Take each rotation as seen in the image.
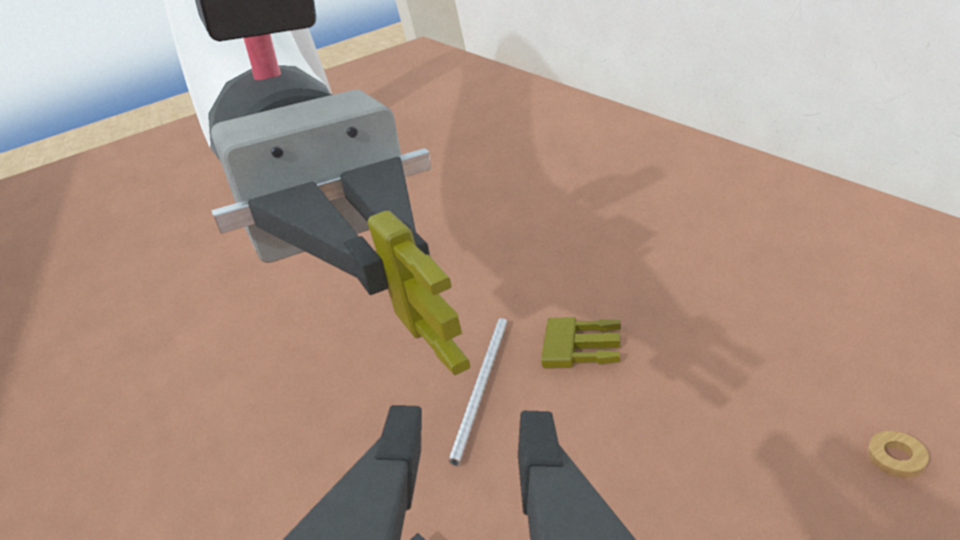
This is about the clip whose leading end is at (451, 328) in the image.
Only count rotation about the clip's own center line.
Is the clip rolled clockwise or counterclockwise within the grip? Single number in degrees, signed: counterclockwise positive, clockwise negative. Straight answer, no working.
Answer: 3
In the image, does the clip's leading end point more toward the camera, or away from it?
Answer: Toward
